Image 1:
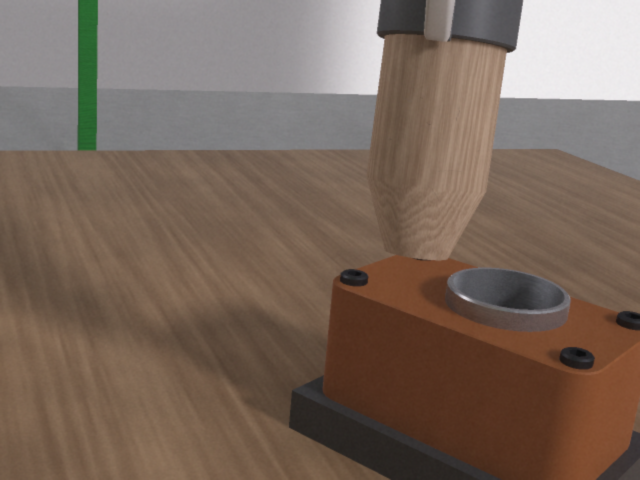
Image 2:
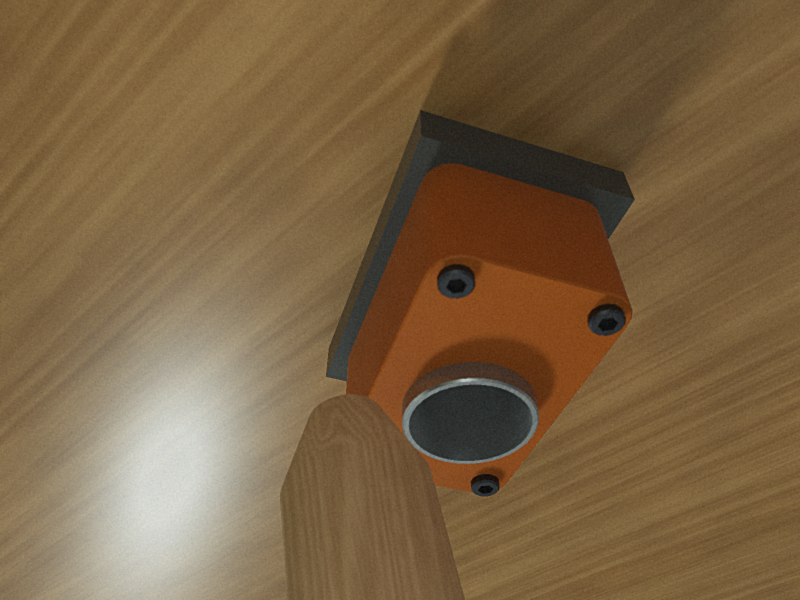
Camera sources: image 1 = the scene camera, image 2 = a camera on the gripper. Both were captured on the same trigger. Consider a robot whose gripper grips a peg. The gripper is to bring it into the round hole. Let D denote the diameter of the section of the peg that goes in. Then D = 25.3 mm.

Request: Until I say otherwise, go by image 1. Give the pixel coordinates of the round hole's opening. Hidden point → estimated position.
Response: [508, 288]
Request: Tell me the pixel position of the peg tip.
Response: [416, 254]
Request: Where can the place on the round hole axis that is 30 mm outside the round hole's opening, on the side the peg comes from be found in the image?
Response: [528, 164]
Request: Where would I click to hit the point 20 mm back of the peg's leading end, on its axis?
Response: [429, 160]
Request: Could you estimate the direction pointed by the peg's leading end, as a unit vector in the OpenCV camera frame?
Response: [-0.12, 0.98, 0.13]
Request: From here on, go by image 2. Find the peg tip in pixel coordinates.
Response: [345, 419]
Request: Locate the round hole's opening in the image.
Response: [470, 425]
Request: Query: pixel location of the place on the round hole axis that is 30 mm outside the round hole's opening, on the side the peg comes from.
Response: [482, 559]
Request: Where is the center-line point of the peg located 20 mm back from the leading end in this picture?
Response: [361, 515]
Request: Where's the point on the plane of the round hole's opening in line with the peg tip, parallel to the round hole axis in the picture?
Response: [348, 369]
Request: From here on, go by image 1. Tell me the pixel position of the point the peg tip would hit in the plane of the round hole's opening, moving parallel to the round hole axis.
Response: [409, 306]
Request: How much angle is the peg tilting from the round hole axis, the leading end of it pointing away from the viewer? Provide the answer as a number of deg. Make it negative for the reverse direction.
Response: -11
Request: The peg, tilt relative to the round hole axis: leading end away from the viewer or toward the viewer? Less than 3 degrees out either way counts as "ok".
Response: toward
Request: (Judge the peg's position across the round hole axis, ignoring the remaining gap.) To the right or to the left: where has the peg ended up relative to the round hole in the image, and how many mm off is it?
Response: To the left, 21.3 mm
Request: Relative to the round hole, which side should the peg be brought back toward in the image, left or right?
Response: Right
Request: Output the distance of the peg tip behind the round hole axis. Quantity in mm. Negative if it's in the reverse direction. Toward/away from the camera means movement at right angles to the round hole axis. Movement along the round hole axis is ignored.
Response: -21.4
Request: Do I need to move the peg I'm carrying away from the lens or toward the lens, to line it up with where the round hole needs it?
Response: I need to move it away from the lens.
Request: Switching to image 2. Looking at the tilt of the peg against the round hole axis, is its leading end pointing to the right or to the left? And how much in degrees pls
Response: 11 degrees left
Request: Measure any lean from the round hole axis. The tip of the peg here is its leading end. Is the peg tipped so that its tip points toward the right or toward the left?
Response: Its tip points toward the left.
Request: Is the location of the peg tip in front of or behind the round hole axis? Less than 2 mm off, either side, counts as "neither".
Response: in front
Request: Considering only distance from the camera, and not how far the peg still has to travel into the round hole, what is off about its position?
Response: It is too close to the camera
